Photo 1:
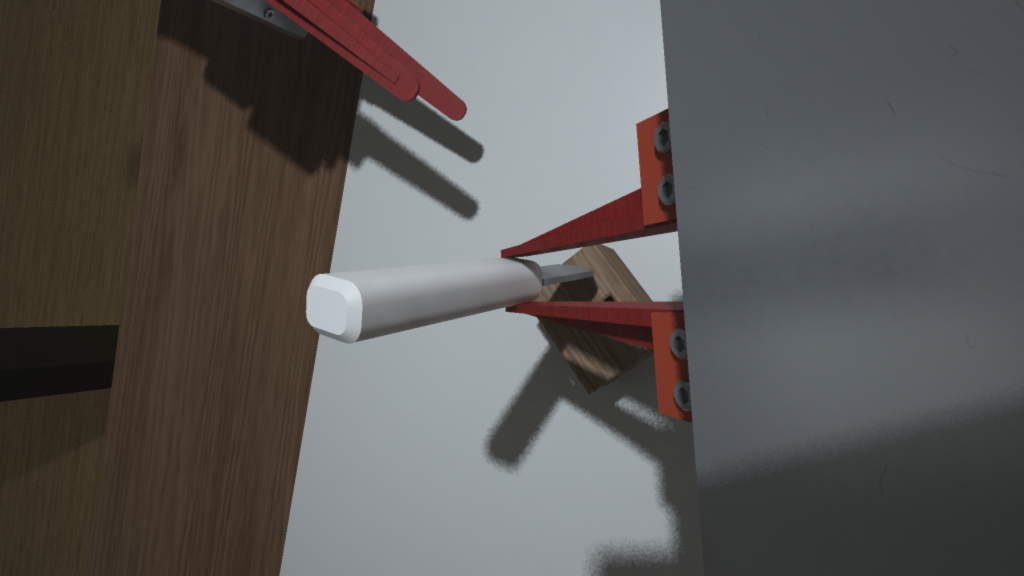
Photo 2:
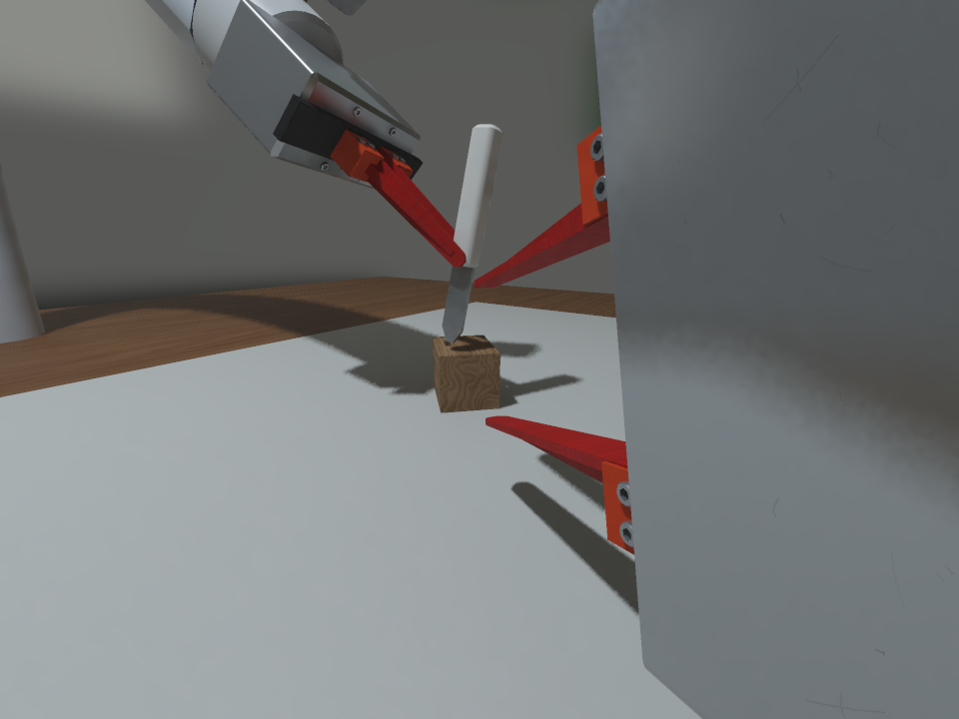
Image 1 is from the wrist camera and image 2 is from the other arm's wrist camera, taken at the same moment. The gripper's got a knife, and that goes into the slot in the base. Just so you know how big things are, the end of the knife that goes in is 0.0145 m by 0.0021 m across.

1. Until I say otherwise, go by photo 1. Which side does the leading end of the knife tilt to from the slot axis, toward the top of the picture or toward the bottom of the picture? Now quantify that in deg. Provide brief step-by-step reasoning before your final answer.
Leading end at [585, 268]
50 mm back along its center line: [513, 280]
If it were straight, that would be at [535, 257]
The difference has a component of 21.9 px toward the bottom of the picture
At about 3.42 px/mm, that's 21.9 / 3.42 = 6.4 mm
Its rear end leans asin(6.4 / 50) = 7° that way, so its leading end points toward the top of the picture
Answer: up, 7 degrees

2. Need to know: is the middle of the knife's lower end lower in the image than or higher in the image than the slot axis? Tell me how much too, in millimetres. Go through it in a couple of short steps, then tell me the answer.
Leading end at [585, 268], slot at [618, 315]
Gap along the axis ≈ 5.5 mm
Pushed straight in, it lands at [589, 269]
Its miss has a component of 45.8 px toward the top of the picture
Scale that way ≈ 2.65 px/mm
Offset = 45.8 / 2.65 = 17.3 mm
Answer: higher, 17.3 mm

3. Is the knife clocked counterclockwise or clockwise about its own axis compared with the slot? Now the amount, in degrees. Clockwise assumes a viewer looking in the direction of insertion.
counterclockwise, 43 degrees

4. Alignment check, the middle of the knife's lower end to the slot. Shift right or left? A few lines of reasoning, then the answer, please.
Leading end at [585, 268], slot at [618, 315]
Gap along the axis ≈ 5.5 mm
Pushed straight in, it lands at [589, 269]
Its miss has a component of 29.2 px left
Scale that way ≈ 2.61 px/mm
Offset = 29.2 / 2.61 = 11.2 mm
Answer: right

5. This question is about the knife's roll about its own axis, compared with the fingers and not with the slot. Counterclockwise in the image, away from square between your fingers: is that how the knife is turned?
No

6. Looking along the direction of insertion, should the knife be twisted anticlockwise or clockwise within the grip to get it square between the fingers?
anticlockwise

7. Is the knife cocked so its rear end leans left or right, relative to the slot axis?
left

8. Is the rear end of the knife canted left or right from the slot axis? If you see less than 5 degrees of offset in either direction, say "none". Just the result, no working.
left
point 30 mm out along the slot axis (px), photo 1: [597, 316]
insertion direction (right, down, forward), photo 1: [0.43, 0.03, 0.90]
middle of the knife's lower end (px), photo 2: [450, 342]
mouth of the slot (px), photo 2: [447, 342]
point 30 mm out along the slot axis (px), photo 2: [446, 295]
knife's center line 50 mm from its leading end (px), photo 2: [465, 256]
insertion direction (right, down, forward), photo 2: [0.00, 0.96, 0.28]
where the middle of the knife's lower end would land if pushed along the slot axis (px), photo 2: [450, 350]

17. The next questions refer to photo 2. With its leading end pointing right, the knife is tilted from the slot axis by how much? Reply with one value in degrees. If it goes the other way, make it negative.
-11

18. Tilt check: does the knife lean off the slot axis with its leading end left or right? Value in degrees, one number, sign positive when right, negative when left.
-11
